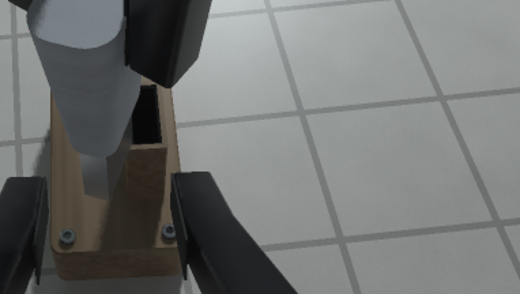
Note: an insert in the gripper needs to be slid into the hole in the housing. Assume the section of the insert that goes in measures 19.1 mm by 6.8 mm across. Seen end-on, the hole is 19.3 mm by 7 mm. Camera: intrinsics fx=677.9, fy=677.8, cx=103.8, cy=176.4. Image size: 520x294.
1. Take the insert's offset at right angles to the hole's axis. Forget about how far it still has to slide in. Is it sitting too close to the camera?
Yes

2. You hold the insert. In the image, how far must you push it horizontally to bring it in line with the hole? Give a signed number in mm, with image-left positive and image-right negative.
-10.0 mm

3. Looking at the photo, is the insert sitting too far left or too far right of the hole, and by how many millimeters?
Too far left, 10.0 mm

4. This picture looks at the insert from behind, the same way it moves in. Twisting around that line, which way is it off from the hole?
Clockwise.
